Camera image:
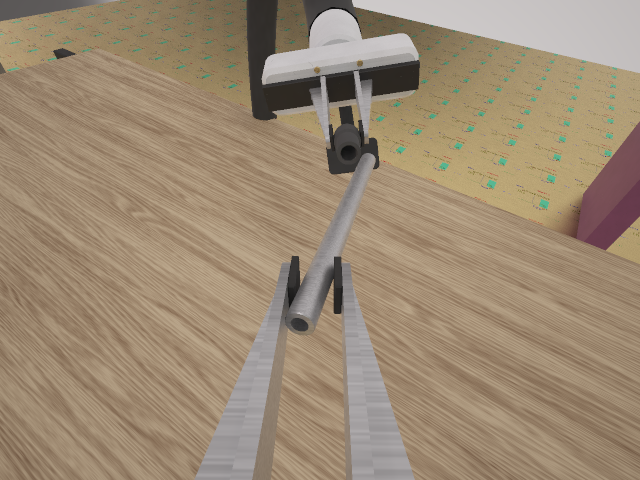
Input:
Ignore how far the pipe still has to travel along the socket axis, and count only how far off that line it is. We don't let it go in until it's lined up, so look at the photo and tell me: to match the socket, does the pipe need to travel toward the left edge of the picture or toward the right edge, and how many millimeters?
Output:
Toward the left edge, 11 mm
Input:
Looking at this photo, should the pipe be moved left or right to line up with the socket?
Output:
It should be moved left.
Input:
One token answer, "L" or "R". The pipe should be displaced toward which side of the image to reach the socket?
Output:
L
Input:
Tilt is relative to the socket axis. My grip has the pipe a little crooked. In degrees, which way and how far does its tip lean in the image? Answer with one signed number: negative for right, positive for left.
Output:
-13°
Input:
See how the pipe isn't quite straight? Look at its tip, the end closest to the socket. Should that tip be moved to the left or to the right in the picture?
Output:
Left
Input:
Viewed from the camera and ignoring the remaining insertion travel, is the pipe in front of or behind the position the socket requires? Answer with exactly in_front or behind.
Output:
behind
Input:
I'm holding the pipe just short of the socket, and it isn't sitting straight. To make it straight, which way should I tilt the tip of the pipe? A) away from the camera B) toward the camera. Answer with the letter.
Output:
B
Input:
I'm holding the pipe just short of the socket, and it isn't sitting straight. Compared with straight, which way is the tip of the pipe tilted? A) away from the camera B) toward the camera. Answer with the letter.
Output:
A
